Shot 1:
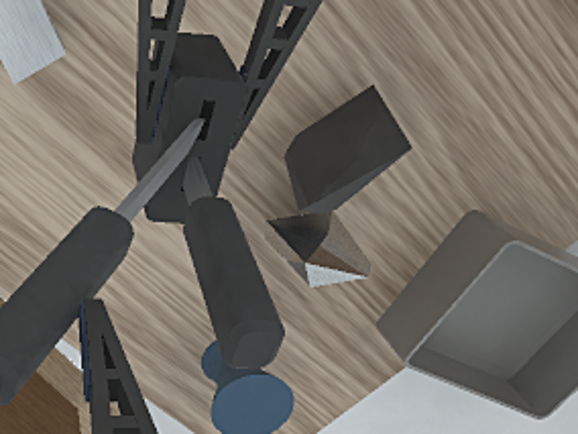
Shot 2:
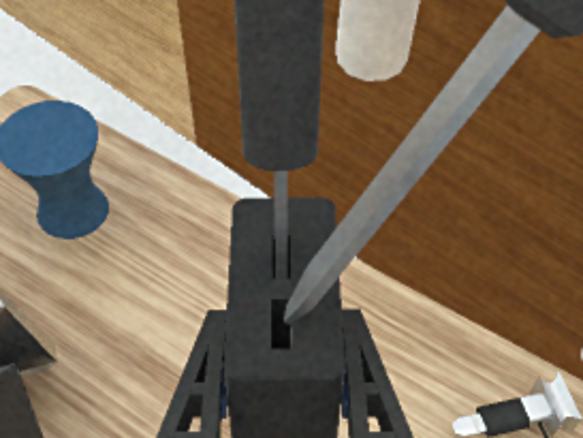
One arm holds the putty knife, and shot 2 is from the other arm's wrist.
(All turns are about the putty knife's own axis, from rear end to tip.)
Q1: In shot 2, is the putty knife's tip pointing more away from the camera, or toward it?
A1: away
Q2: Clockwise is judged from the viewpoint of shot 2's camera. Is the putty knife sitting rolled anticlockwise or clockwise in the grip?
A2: clockwise
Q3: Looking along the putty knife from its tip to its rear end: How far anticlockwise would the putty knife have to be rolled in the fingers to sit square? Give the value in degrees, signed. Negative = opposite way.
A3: -13
